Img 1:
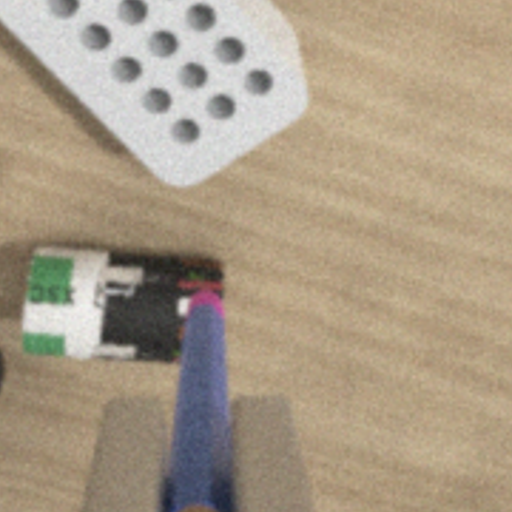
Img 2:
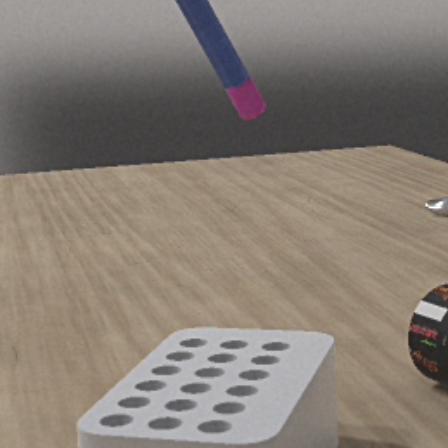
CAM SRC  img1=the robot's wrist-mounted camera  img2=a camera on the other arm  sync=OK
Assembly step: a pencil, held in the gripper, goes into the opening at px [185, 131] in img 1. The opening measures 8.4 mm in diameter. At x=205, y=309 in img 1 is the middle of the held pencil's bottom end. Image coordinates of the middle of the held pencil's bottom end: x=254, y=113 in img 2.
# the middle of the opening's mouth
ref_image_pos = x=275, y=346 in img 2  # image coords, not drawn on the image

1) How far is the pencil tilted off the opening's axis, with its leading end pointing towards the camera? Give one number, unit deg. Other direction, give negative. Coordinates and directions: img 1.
-32
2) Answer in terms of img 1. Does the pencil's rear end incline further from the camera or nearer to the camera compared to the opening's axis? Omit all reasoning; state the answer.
Nearer
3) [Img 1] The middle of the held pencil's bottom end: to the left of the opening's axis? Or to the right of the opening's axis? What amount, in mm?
5.1 mm right
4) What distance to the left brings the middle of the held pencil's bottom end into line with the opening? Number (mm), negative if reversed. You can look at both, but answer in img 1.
5.1
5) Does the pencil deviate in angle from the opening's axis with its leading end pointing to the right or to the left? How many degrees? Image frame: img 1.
1 degree right
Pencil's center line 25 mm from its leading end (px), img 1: x=204, y=339
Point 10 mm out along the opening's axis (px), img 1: x=184, y=152
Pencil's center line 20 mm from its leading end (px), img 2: x=222, y=56
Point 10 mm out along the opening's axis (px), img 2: x=274, y=312
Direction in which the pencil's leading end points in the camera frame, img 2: [0.46, 0.80, 0.38]
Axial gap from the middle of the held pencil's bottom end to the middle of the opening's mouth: 67.4 mm
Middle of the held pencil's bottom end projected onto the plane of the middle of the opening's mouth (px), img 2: x=264, y=342
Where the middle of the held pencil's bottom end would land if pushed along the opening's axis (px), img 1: x=203, y=130
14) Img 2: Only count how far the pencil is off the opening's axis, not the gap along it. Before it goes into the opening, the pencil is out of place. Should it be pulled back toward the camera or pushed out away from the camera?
Pulled back
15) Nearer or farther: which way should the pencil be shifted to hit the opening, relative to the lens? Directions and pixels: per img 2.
Nearer
